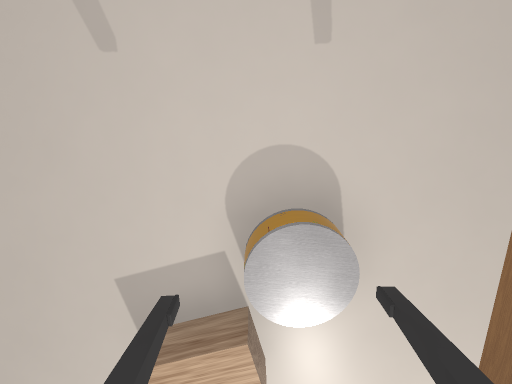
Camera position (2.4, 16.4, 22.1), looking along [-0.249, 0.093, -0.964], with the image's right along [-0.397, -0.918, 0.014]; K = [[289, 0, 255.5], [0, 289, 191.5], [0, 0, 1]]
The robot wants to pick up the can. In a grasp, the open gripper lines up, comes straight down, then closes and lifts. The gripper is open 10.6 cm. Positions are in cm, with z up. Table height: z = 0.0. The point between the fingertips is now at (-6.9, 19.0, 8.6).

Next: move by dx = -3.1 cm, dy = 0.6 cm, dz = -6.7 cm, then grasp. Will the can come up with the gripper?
No

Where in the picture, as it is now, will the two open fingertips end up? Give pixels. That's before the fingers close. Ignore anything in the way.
(211, 279) and (345, 274)
